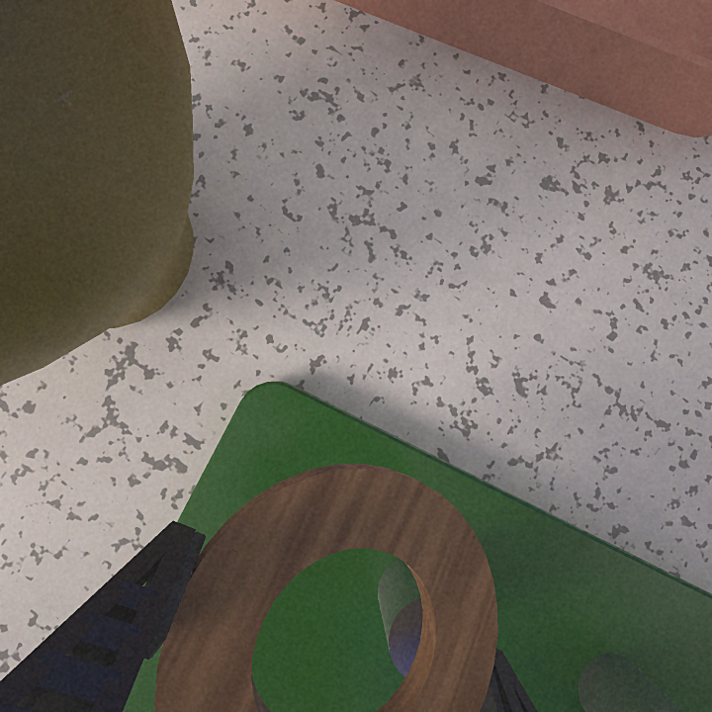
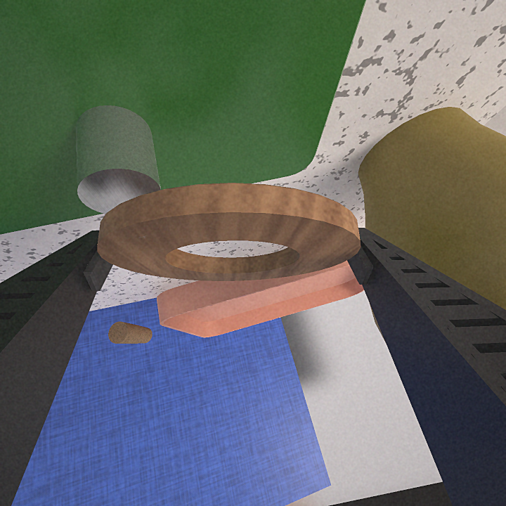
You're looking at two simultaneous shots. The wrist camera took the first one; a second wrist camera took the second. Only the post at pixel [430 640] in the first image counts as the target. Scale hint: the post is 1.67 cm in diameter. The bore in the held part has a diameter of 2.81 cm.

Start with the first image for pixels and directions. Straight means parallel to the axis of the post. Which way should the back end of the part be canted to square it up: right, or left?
It should be canted left.
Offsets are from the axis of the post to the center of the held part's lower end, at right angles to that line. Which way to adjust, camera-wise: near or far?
Far.
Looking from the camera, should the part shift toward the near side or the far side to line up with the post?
Far side
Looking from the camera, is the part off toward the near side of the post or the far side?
Near side
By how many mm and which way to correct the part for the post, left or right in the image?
14.5 mm right
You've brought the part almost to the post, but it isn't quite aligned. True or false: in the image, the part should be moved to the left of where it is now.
False
